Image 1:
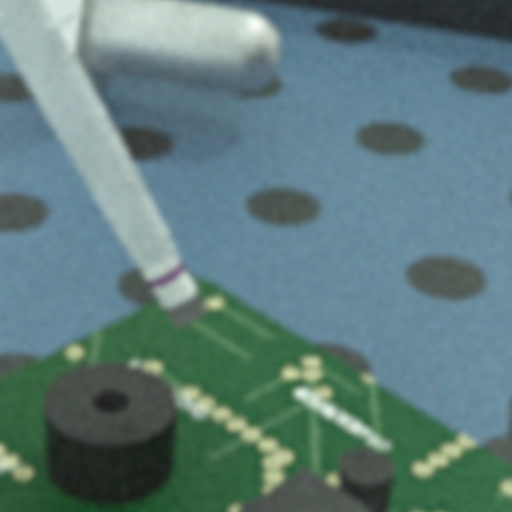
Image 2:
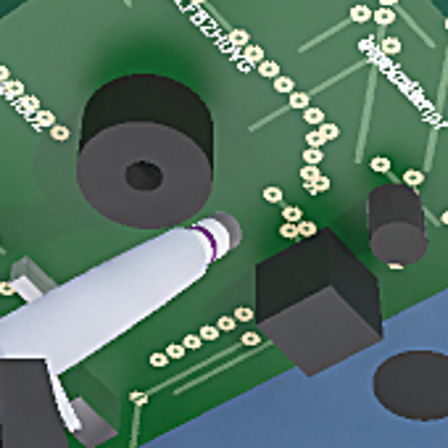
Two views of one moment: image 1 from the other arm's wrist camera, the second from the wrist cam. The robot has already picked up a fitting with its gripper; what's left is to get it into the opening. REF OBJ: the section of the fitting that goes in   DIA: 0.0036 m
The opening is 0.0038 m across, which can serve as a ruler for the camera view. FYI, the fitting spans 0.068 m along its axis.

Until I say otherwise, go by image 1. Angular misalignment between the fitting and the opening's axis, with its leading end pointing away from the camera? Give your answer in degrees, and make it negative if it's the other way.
-18
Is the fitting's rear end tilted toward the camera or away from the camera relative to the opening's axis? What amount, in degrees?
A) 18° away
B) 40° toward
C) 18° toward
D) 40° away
A
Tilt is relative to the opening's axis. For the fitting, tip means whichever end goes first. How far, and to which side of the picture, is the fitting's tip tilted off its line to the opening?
30° to the right
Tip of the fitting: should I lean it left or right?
Left.
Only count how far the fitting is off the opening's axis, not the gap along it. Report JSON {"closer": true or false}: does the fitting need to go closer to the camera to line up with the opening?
{"closer": true}
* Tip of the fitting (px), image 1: (191, 317)
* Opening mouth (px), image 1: (110, 401)
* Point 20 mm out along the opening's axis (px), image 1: (110, 231)
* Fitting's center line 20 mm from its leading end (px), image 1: (90, 139)
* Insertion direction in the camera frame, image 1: [-0.03, 0.81, 0.59]
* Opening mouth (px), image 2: (143, 176)
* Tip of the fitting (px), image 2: (224, 230)
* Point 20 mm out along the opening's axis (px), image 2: (133, 320)
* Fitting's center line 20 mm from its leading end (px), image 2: (108, 299)
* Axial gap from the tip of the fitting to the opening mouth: 9 mm
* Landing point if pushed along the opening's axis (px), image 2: (225, 168)
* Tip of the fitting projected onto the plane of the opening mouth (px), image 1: (188, 391)
